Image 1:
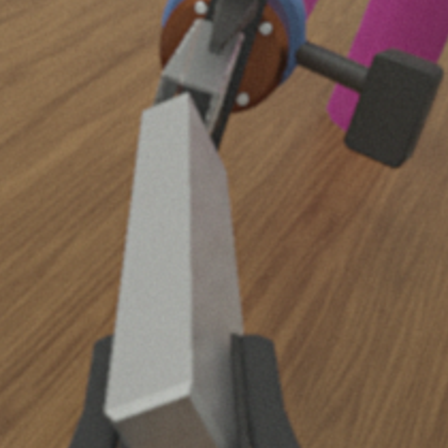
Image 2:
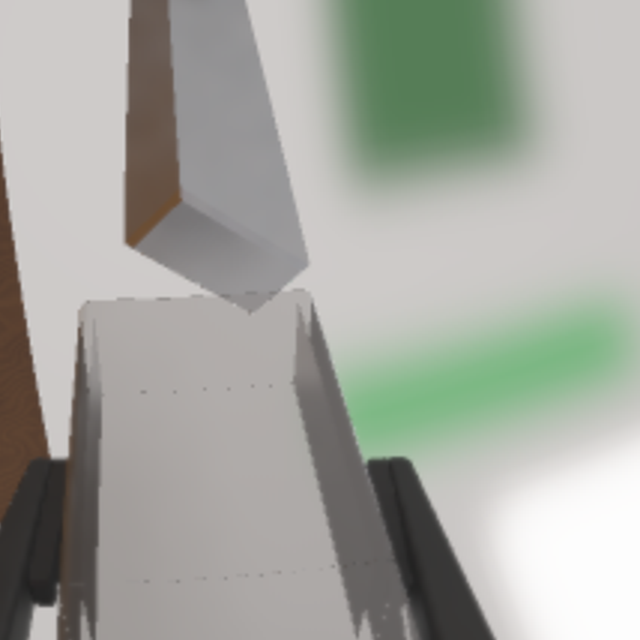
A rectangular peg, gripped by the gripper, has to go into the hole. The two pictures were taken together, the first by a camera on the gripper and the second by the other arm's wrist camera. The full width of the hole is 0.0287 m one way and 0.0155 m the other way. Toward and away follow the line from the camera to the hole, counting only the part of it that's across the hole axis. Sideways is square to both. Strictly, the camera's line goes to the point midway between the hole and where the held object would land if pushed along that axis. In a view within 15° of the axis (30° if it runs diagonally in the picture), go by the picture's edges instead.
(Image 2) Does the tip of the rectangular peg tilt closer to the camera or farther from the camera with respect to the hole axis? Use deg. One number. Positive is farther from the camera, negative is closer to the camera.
10
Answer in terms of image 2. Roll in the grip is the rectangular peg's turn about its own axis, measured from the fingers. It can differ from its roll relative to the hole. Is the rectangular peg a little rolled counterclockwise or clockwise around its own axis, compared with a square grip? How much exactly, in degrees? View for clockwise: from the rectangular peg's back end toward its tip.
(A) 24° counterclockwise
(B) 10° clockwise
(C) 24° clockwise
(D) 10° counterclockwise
A
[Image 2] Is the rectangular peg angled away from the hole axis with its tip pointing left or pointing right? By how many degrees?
Left, 2°
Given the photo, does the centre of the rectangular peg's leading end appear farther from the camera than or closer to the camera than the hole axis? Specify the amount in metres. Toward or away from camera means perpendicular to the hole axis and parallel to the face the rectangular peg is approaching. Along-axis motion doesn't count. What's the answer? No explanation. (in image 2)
Closer, 0.0038 m
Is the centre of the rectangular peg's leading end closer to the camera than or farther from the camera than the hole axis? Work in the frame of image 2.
Closer
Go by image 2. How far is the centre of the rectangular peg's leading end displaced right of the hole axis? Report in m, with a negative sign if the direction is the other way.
0.0051
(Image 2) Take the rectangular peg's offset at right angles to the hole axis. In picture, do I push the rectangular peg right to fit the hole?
No
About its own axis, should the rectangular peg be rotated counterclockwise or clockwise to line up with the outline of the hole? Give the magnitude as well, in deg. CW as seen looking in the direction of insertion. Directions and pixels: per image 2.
Clockwise, 40°
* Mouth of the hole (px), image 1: (177, 128)
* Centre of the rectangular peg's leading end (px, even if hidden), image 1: (185, 139)
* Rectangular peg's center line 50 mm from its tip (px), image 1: (185, 231)
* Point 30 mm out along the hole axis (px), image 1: (157, 168)
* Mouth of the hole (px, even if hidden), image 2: (197, 348)
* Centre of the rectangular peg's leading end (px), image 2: (219, 260)
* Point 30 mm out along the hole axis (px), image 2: (185, 241)
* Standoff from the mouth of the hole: 0.0167 m
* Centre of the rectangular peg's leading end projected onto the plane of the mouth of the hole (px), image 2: (230, 323)
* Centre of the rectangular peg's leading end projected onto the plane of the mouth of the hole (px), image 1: (194, 119)
